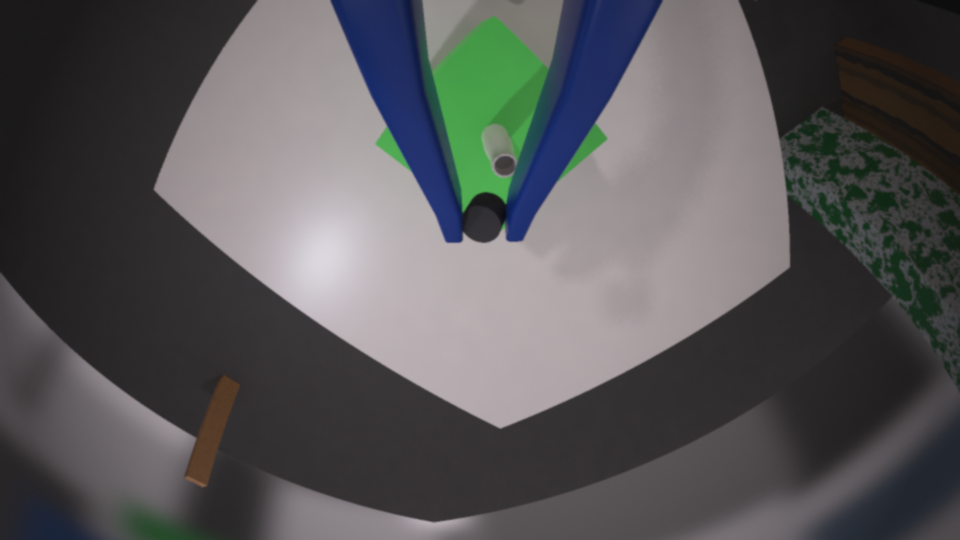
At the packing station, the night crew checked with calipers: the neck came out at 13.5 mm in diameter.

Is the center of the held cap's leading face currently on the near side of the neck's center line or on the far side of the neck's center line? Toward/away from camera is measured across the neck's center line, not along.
far side
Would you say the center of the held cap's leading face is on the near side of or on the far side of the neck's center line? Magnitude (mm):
6.2 mm to the far side
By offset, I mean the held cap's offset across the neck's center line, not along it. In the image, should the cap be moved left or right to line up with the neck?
Right
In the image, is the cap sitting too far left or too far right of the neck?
Left
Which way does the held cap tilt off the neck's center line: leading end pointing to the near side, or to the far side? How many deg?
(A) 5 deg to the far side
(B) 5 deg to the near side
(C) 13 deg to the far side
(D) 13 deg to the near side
A
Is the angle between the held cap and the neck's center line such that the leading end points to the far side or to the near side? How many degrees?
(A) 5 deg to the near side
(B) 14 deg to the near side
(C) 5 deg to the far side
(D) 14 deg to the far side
C
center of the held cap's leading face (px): (488, 209)
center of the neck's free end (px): (505, 165)
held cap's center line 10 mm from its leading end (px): (482, 220)
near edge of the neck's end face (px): (502, 154)
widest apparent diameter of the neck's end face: 26 px
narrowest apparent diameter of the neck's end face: 24 px
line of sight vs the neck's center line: 23 deg
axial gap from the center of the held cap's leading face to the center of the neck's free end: 29.7 mm
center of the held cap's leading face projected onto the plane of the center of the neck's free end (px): (483, 182)
